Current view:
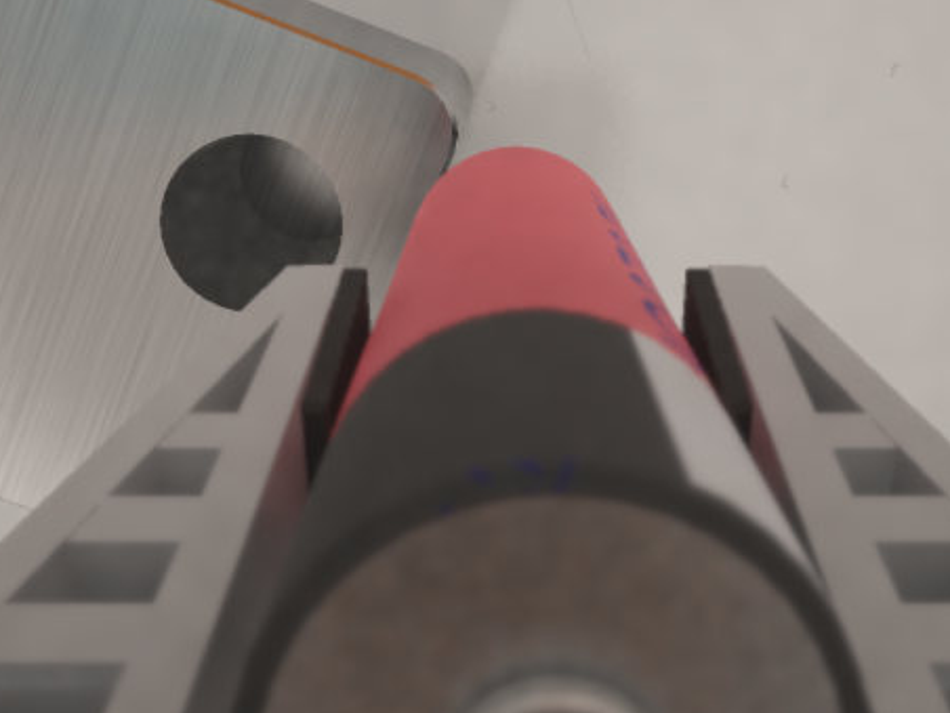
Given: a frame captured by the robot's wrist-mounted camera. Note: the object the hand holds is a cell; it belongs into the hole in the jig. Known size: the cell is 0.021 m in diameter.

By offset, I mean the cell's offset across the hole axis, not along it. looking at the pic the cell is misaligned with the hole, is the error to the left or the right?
to the right
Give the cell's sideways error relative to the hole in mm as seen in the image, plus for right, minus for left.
+32 mm
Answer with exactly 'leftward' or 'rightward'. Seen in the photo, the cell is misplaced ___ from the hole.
rightward
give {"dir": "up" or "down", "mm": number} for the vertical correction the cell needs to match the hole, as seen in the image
{"dir": "down", "mm": 2}
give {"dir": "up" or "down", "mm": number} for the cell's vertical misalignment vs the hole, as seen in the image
{"dir": "up", "mm": 2}
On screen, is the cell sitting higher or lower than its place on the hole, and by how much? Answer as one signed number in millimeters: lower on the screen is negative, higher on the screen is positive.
+2 mm
